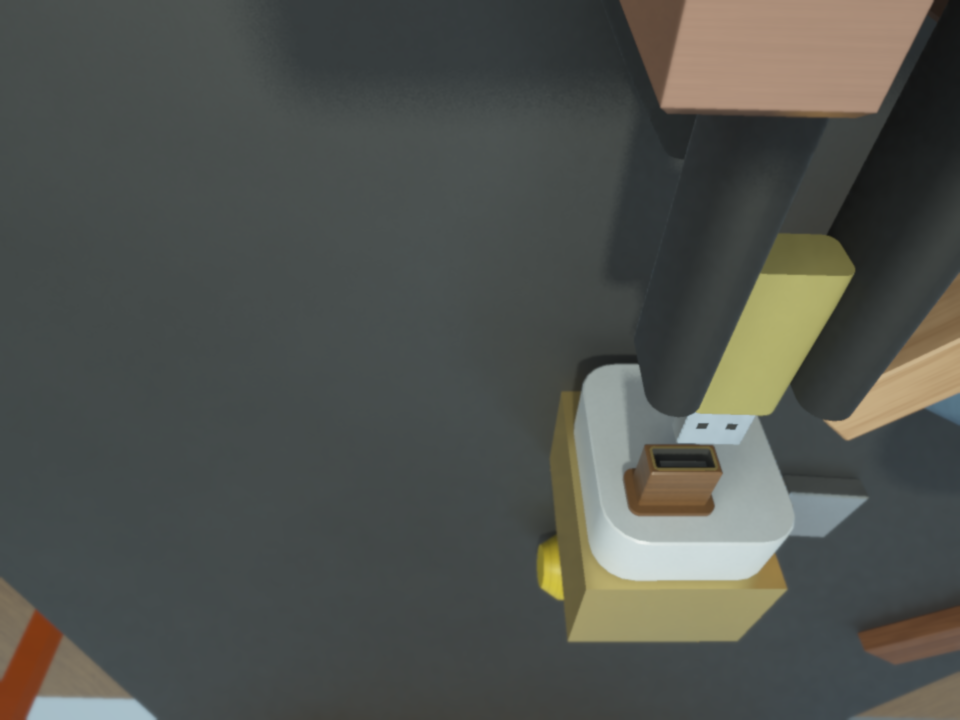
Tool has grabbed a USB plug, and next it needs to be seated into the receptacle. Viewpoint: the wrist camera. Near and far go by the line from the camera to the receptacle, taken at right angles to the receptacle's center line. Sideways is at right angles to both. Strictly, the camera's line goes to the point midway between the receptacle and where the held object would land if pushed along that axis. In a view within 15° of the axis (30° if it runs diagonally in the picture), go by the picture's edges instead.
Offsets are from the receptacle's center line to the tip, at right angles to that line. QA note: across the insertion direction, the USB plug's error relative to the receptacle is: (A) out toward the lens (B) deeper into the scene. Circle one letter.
A

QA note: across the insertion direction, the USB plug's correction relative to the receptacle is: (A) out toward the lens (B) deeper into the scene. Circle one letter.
B

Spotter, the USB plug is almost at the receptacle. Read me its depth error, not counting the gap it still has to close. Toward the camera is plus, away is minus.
+2 mm

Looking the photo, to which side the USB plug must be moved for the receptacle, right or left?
Left

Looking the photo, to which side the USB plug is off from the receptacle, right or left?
Right

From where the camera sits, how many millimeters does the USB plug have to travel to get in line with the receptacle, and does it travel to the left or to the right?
2 mm, to the left
